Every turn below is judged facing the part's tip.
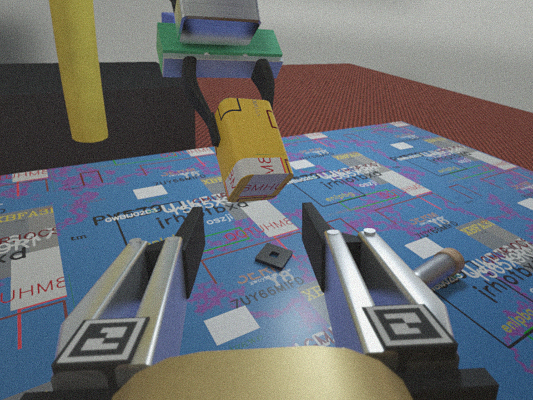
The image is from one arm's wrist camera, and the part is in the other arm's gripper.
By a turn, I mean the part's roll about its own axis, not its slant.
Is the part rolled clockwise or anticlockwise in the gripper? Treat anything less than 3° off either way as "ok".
Clockwise
